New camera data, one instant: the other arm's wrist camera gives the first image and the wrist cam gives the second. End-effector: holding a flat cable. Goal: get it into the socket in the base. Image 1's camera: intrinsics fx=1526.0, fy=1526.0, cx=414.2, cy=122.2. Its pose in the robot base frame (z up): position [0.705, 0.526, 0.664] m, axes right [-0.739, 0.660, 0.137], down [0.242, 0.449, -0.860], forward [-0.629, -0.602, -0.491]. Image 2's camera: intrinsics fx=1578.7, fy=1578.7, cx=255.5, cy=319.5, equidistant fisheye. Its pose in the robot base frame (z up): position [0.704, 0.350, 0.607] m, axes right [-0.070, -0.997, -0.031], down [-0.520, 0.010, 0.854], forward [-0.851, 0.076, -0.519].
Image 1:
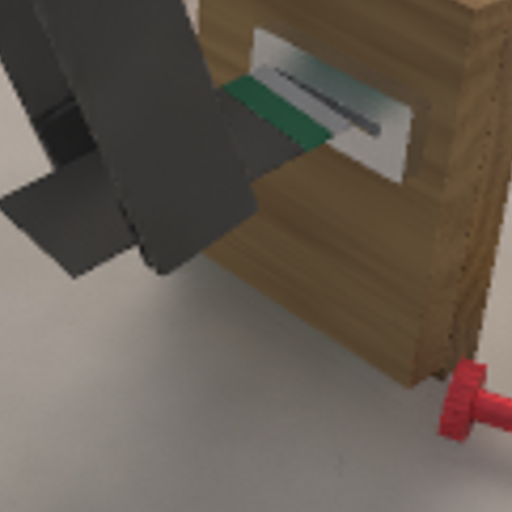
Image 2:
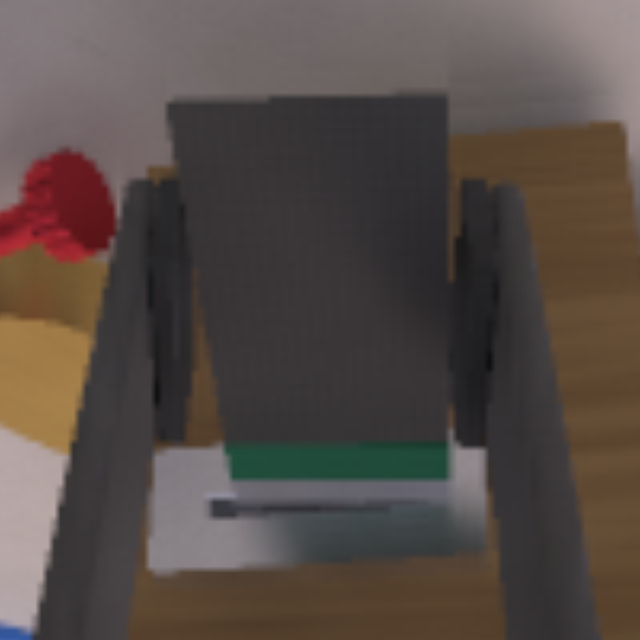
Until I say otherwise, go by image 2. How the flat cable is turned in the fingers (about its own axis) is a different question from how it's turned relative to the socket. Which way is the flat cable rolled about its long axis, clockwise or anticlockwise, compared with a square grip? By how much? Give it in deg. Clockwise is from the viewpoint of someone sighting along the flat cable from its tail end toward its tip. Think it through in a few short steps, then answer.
Across its tip, its midline runs from (234, 498) to (450, 497)
Square in the fingers, that would run from (234, 501) to (450, 495)
So it's rolled about 1° clockwise
=> clockwise, 1°
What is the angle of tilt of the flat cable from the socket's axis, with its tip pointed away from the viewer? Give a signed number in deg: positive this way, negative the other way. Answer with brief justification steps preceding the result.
Tip at (342, 498)
50 mm back along its center line: (310, 142)
If it were straight, that would be at (238, 234)
The difference has a component of 66.9 px away from the viewer
At about 9.77 px/mm, that's 66.9 / 9.77 = 6.8 mm
Its tail end leans asin(6.8 / 50) = 8° that way, so its tip points toward the viewer
=> -8
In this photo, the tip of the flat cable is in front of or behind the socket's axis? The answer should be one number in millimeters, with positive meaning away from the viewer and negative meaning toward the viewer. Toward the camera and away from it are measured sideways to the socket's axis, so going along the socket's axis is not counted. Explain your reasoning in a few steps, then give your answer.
Image 2: tip at (342, 498), socket at (314, 500)
Image 1: tip at (307, 95), socket at (326, 103)
Let g be the gap along the axis, d the offset away from image 2's camera, and s the offset to the right in image 2
s ≈ 2.8 mm
In image 2 it looks -1.0 mm out along the axis: 0.45 g + 0.89 d - 0.02 s = -1.0
In image 1 it looks 2.4 mm out along the axis: 0.74 g + 0.24 d + 0.63 s = 2.4
Solving: g = 1.4 mm, d = -1.8 mm
=> -1.8
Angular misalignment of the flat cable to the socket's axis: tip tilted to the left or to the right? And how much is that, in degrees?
left, 10°
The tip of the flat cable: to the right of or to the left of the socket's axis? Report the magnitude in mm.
right, 2.8 mm
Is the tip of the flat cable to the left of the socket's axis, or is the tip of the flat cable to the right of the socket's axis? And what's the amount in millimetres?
right, 2.8 mm
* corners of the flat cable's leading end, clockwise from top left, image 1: (265, 63), (351, 122), (351, 128), (265, 69)
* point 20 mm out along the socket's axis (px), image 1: (243, 139)
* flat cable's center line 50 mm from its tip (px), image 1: (58, 225)
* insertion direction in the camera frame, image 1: [0.64, -0.30, 0.71]
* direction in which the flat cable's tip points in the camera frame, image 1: [0.73, -0.41, 0.54]
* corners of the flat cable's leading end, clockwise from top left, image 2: (235, 494), (450, 493), (450, 501), (234, 503)
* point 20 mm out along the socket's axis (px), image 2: (277, 414)
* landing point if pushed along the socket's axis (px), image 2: (344, 504)
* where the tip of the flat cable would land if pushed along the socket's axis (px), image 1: (313, 92)
